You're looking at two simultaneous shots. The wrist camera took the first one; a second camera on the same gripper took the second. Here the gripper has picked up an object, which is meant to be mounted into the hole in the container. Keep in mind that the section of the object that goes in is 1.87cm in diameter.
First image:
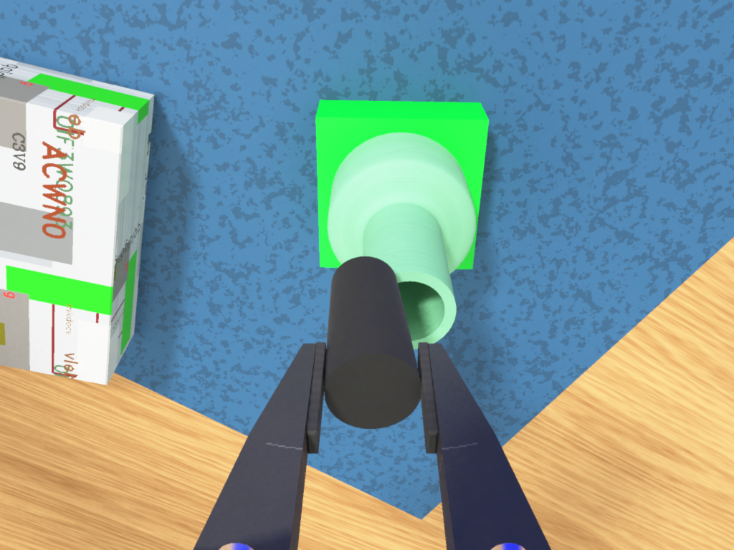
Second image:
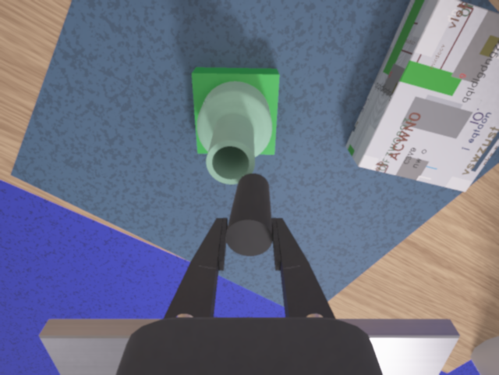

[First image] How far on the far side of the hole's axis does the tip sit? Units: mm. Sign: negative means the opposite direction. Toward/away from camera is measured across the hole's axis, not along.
-12.2

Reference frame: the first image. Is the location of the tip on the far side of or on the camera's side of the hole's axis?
Camera's side

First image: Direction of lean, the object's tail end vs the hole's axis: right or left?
Right

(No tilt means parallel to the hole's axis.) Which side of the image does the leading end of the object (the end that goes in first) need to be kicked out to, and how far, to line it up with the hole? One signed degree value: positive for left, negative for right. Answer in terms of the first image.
-3°
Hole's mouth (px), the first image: (408, 312)
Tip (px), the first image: (364, 285)
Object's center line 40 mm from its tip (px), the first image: (372, 386)
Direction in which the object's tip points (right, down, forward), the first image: [-0.05, -0.52, 0.86]
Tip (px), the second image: (253, 187)
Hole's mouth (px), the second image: (230, 163)
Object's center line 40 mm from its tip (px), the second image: (249, 235)
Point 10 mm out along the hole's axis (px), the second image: (229, 172)
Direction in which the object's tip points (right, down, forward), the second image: [0.05, -0.52, 0.85]
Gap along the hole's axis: 5.0 mm
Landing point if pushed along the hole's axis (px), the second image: (253, 182)
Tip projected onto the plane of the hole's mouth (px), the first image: (364, 275)

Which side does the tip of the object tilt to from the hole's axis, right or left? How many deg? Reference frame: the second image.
Right, 3 degrees
